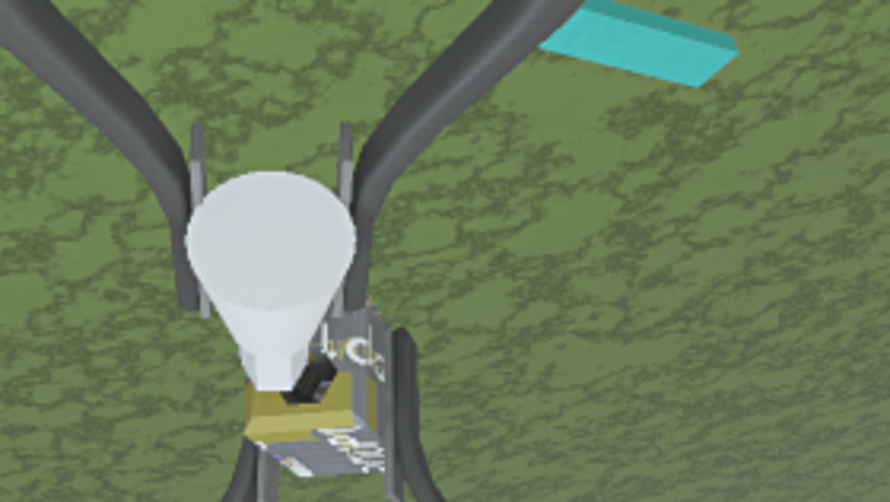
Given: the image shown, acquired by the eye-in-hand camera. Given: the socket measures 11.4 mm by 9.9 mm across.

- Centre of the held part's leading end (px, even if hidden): (274, 364)
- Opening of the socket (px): (304, 374)
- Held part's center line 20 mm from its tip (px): (273, 318)
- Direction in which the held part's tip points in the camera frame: [0.00, 0.35, 0.94]
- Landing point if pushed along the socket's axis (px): (287, 376)
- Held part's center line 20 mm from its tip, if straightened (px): (226, 319)
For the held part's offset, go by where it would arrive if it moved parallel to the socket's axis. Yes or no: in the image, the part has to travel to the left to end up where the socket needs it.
No
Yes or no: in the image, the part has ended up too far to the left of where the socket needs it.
Yes
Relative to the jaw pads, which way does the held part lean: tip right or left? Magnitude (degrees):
1° right
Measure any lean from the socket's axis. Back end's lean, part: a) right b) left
a
